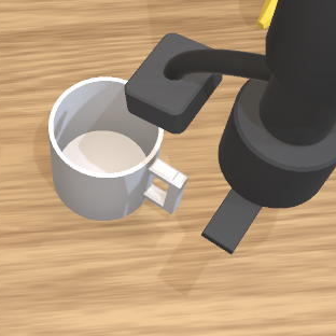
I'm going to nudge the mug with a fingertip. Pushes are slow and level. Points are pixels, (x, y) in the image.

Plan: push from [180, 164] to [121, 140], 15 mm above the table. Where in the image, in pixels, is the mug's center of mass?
[109, 158]

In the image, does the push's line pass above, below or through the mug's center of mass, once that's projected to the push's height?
Above it

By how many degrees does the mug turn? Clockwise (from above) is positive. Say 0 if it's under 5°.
-19
